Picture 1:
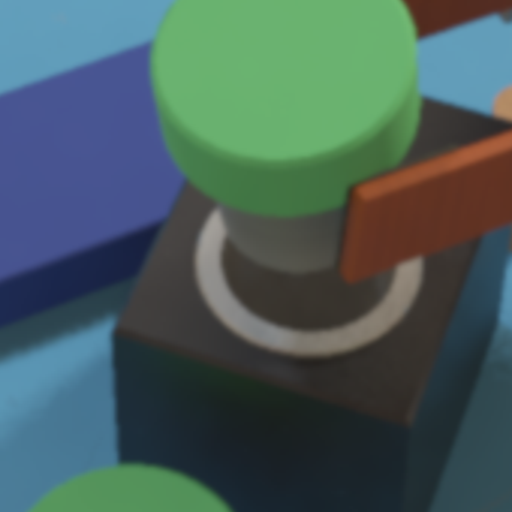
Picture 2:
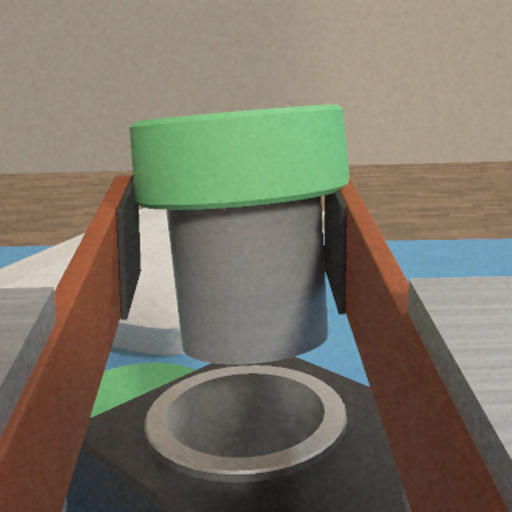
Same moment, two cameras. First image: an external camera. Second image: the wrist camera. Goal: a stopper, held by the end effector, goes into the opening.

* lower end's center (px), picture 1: (301, 199)
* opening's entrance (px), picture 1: (308, 258)
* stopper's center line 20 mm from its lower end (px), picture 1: (293, 136)
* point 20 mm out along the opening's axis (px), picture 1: (311, 189)
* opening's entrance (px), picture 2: (245, 410)
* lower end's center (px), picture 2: (255, 339)
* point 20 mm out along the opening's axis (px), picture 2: (241, 312)
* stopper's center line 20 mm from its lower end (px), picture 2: (246, 236)
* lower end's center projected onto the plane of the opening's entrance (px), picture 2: (258, 409)
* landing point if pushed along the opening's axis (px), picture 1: (299, 249)
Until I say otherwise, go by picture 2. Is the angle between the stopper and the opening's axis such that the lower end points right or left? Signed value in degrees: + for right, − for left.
2
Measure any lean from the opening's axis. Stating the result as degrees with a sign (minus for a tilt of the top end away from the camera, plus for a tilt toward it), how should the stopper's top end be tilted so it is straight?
+7°
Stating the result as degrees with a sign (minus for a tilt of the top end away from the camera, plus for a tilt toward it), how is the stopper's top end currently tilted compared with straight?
-7°
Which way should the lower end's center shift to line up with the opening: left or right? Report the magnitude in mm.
2.6 mm left
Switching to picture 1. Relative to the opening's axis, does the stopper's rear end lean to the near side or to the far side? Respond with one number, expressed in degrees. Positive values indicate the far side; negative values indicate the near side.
-6
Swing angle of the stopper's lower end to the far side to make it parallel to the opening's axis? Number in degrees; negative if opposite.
-6
